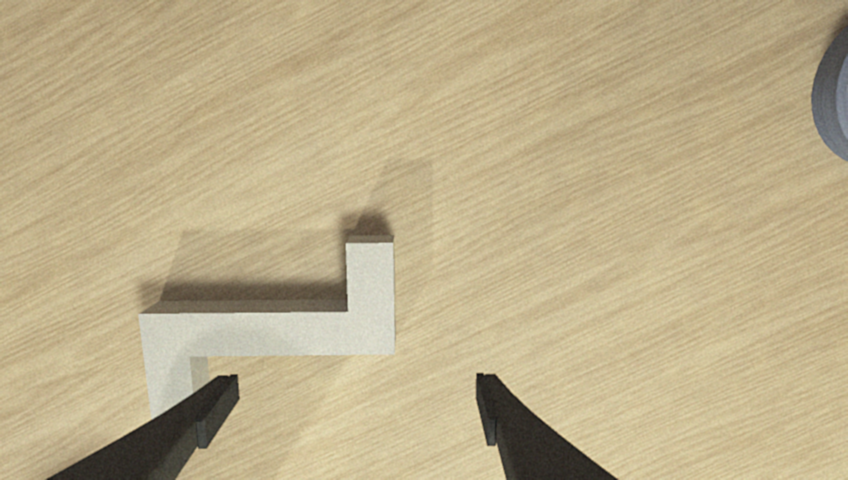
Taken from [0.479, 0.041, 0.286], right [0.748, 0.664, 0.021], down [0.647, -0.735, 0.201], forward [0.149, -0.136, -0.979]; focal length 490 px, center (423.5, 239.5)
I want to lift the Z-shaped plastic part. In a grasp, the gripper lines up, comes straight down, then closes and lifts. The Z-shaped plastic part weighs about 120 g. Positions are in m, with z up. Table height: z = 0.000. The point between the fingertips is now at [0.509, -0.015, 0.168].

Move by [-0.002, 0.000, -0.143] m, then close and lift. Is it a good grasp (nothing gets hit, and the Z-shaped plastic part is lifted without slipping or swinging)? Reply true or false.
false
